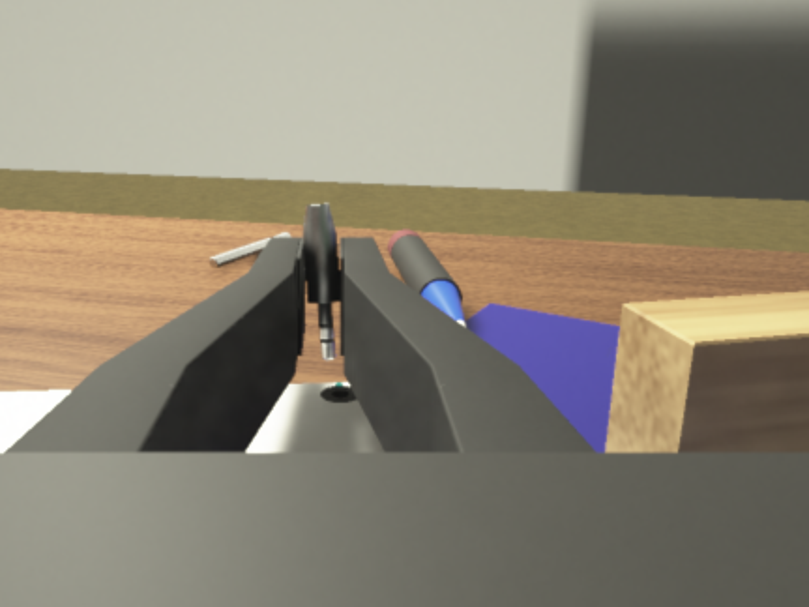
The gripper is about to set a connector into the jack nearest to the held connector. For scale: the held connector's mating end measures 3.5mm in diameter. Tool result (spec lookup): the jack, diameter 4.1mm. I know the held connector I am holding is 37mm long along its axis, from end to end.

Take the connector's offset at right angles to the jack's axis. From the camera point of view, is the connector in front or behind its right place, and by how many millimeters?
Behind, 7 mm
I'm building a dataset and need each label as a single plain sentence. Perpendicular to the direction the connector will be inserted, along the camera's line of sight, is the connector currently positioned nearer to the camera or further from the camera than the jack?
It is positioned further from the camera.
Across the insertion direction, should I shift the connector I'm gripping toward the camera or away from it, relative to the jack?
I should shift it toward the camera.
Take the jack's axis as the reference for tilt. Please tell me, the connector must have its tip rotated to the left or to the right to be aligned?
To the left.
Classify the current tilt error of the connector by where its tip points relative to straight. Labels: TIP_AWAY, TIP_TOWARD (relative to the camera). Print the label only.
TIP_TOWARD
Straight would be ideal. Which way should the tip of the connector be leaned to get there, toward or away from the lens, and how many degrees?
Away from the lens, 9.1°
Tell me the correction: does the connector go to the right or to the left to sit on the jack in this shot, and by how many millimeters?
To the right, 3 millimeters
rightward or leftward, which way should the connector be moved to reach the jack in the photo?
rightward
